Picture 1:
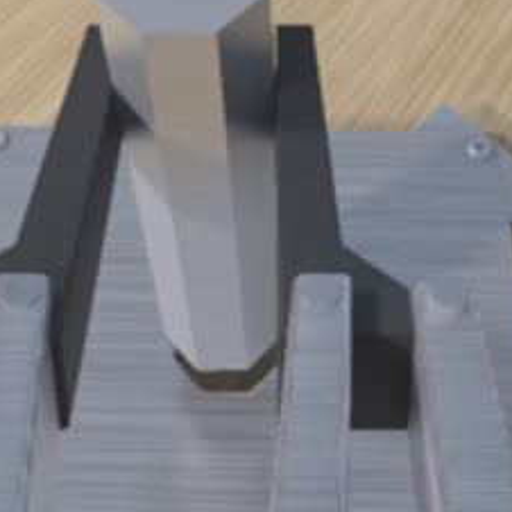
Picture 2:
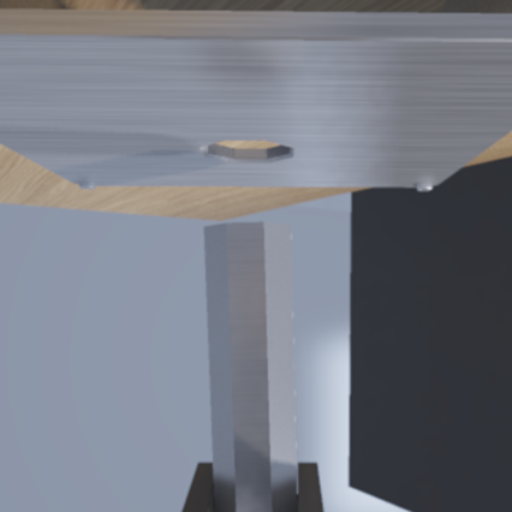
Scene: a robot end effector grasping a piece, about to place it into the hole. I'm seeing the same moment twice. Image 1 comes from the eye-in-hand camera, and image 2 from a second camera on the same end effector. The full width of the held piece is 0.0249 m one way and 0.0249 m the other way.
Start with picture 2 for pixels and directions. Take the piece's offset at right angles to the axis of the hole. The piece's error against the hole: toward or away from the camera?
Toward

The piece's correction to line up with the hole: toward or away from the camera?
Away

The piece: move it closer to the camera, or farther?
Farther
